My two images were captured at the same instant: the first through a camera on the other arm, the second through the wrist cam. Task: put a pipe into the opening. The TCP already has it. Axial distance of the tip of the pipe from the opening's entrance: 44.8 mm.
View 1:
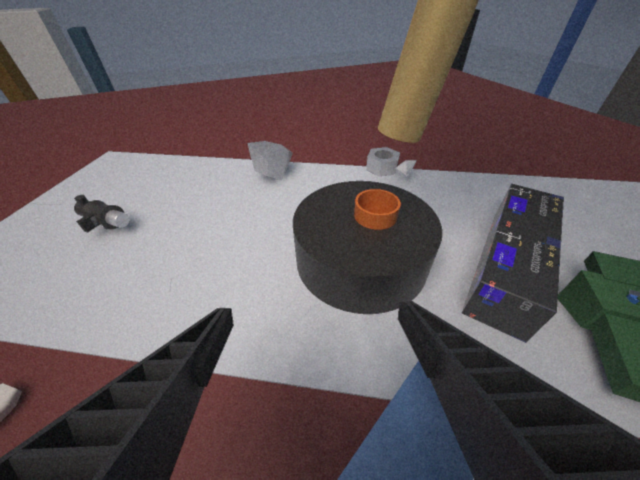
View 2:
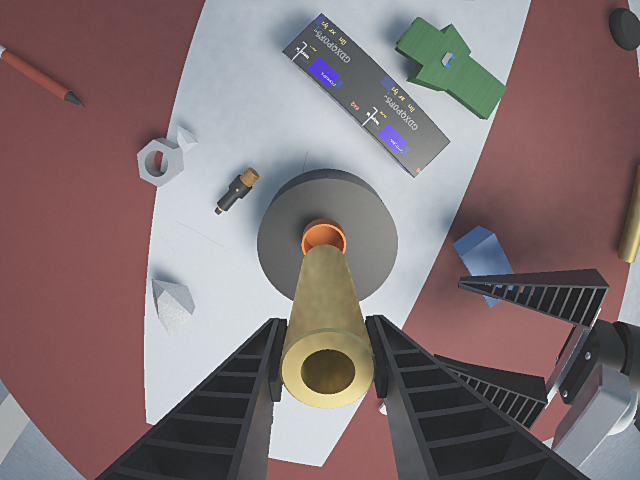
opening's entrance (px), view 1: (377, 201)
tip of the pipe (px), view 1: (398, 133)
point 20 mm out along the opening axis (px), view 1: (381, 174)
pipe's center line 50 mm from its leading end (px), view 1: (440, 19)
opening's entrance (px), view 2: (323, 245)
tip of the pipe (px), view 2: (324, 266)
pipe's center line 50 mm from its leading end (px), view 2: (325, 299)
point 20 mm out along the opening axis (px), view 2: (324, 257)
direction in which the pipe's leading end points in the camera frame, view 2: [-0.03, -0.17, 0.98]
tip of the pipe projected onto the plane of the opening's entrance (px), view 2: (323, 236)
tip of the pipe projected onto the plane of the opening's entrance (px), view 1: (386, 200)
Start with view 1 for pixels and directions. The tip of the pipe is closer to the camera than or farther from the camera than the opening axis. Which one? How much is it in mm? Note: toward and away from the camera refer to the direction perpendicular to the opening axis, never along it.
farther, 3 mm
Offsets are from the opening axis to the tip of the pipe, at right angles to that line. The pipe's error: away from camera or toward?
Away from the camera.
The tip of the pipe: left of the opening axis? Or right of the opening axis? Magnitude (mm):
right, 6 mm
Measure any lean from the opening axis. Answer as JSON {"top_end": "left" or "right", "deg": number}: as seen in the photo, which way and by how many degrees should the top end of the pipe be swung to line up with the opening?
{"top_end": "left", "deg": 10}
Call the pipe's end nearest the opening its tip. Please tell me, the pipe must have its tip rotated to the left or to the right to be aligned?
To the right.
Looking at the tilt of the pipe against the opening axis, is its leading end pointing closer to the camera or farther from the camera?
closer
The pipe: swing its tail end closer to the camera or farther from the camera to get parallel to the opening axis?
closer
